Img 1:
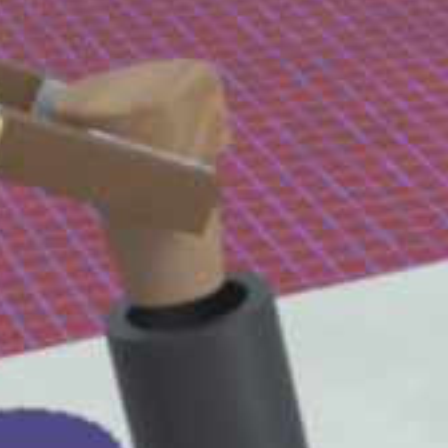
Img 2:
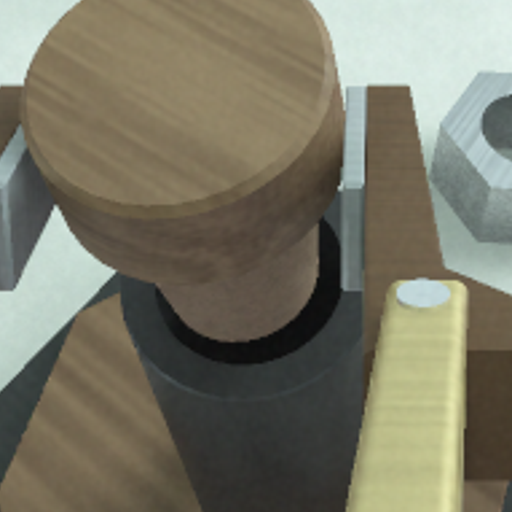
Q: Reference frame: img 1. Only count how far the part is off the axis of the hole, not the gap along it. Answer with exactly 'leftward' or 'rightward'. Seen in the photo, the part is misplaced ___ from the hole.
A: leftward
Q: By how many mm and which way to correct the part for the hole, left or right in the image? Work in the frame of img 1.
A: 1 mm right
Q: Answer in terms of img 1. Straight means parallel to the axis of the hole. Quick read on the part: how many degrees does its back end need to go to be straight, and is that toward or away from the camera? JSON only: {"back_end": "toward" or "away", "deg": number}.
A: {"back_end": "toward", "deg": 3.5}
